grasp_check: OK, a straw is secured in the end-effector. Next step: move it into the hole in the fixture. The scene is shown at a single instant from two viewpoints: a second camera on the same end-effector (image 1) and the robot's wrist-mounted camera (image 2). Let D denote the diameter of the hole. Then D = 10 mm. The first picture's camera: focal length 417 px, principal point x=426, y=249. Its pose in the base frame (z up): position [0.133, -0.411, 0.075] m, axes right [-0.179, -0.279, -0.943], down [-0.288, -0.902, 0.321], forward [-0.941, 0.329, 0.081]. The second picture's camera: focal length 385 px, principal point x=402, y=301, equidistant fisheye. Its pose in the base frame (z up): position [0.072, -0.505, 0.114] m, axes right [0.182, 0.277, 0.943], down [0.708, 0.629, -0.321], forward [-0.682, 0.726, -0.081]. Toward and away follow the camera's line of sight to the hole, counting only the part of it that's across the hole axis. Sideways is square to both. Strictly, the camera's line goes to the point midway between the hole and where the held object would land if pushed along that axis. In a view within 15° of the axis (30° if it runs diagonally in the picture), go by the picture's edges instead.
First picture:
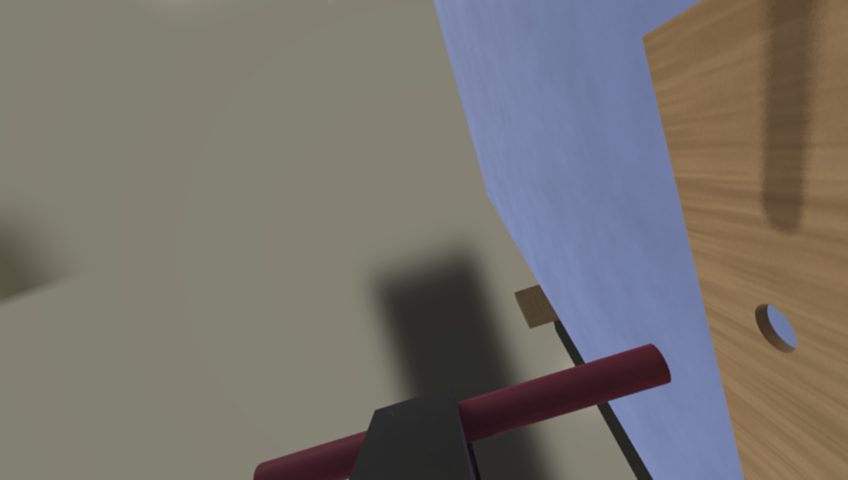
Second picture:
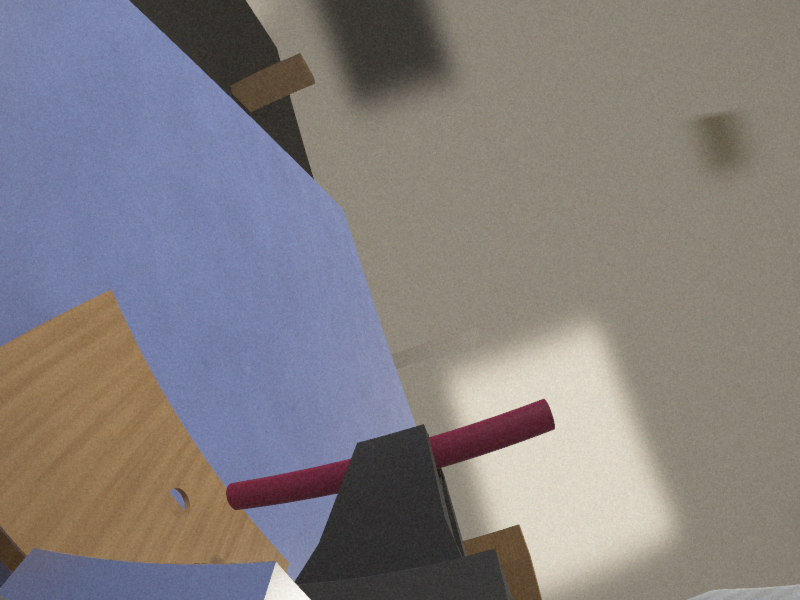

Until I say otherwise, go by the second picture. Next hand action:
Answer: It's lined up and straight, so push it straight in.
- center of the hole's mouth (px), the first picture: x=774, y=328
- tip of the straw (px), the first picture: x=659, y=363
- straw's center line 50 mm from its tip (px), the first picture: x=424, y=434
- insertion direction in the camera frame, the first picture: [0.94, -0.32, -0.08]
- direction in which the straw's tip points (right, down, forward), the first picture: [0.94, -0.32, -0.08]
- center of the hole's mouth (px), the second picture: x=179, y=503
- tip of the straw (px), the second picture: x=234, y=496
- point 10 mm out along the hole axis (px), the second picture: x=202, y=500
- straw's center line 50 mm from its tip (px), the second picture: x=402, y=461
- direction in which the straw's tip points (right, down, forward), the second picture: [-0.94, 0.32, 0.08]
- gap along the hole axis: 23 mm
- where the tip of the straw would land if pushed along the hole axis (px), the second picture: x=179, y=503
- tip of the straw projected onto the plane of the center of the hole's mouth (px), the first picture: x=774, y=328
